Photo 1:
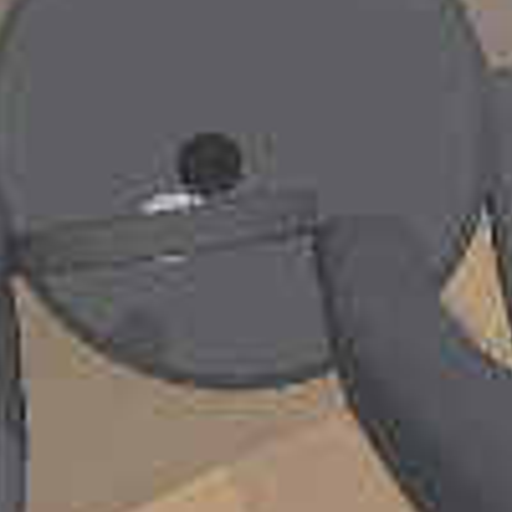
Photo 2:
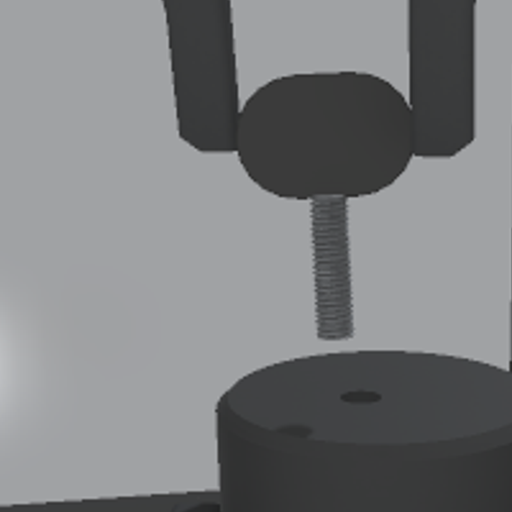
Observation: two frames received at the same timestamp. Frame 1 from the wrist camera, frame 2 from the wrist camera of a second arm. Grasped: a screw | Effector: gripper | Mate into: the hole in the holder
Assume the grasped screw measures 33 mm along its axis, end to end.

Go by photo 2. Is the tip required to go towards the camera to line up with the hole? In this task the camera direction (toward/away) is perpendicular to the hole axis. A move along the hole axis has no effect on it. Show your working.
Tip at [335, 336], hole at [360, 397]
Gap along the axis ≈ 9.5 mm
Pushed straight in, it lands at [336, 406]
Its miss has a component of 9.5 px towards the camera
Scale that way ≈ 2.33 px/mm
Offset = 9.5 / 2.33 = 4.1 mm
Answer: no
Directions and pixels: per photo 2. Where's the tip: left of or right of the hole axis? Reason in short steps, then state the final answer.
Tip at [335, 336], hole at [360, 397]
Gap along the axis ≈ 9.5 mm
Pushed straight in, it lands at [336, 406]
Its miss has a component of 24.6 px left
Scale that way ≈ 7.57 px/mm
Offset = 24.6 / 7.57 = 3.2 mm
Answer: left
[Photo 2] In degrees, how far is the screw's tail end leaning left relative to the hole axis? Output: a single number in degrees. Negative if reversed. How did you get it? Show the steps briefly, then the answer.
Tip at [335, 336]
30 mm back along its center line: [324, 101]
If it were straight, that would be at [333, 101]
The difference has a component of 9.4 px left
At about 8.17 px/mm, that's 9.4 / 8.17 = 1.2 mm
Its tail end leans asin(1.2 / 30) = 2° that way, so its tip points right
Answer: 2
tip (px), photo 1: [179, 222]
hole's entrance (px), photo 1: [209, 164]
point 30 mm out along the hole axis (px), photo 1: [211, 171]
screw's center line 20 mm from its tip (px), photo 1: [166, 230]
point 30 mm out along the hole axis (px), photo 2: [360, 173]
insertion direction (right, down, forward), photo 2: [0.00, 0.93, 0.38]
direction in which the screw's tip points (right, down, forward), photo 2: [0.04, 0.93, 0.36]
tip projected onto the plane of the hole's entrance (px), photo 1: [180, 218]
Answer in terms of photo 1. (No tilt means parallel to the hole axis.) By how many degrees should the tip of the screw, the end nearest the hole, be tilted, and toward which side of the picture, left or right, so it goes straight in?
2° to the left
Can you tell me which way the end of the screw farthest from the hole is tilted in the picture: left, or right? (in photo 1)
Left
